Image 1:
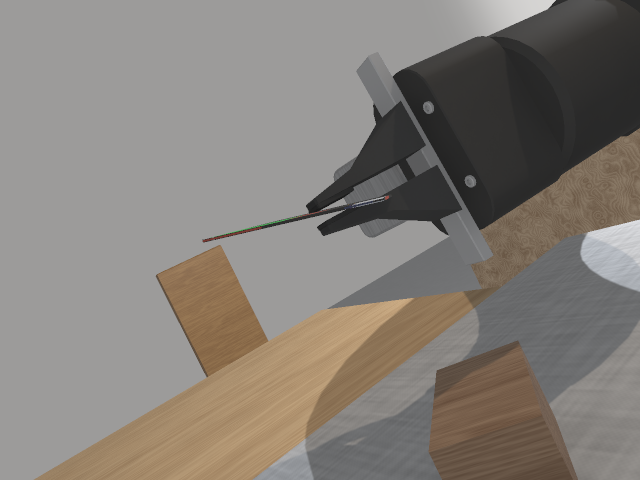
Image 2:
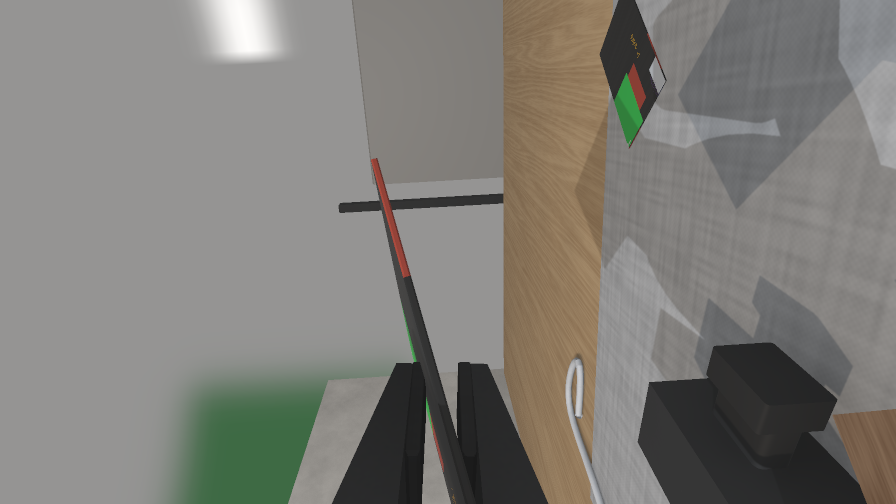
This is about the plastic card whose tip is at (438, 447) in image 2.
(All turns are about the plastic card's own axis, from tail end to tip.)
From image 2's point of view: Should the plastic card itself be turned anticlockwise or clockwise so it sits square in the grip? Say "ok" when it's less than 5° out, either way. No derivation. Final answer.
clockwise

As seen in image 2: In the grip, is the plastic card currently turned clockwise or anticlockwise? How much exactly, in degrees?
anticlockwise, 17°

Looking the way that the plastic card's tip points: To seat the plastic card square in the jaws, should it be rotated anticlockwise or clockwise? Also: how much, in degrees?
clockwise, 17°

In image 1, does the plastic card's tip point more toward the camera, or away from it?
toward

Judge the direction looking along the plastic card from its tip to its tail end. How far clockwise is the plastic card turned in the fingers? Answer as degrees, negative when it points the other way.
17
